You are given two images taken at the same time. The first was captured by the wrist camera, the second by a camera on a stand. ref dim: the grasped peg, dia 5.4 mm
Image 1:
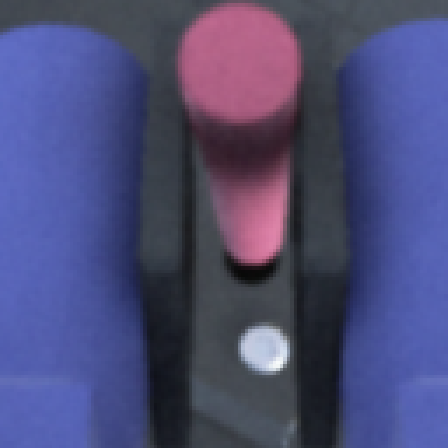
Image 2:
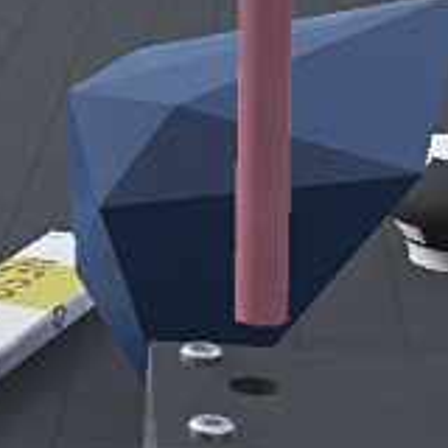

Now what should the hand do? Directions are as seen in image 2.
Tilt the grasped peg's rear end 3° right and 6° toward the camera, pivoting on its leading end. Then guide it straight in.
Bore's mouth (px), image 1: [252, 256]
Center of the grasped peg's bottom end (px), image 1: [252, 234]
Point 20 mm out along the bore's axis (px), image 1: [253, 207]
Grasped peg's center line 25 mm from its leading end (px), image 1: [249, 199]
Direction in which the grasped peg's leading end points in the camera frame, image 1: [0.07, 0.13, 0.99]
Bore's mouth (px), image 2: [253, 386]
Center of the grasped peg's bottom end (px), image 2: [260, 321]
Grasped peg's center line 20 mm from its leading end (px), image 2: [264, 131]
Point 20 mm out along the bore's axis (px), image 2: [265, 203]
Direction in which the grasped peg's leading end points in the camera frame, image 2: [0.00, 1.00, 0.09]
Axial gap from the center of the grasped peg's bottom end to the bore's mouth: 7.3 mm
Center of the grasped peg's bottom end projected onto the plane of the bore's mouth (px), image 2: [256, 387]
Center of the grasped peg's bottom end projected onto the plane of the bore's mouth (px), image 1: [252, 251]
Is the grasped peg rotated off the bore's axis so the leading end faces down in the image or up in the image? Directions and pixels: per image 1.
Up
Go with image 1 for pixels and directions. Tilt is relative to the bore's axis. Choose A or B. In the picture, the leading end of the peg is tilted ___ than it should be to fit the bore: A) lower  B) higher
B
